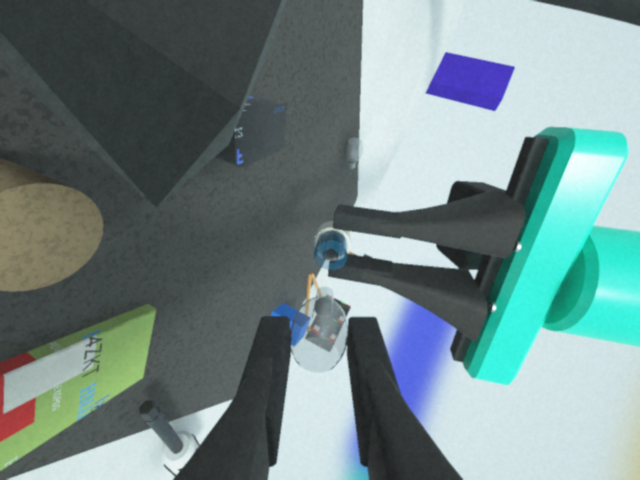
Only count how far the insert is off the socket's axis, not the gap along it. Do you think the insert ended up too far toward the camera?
No
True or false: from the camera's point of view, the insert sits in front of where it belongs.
False
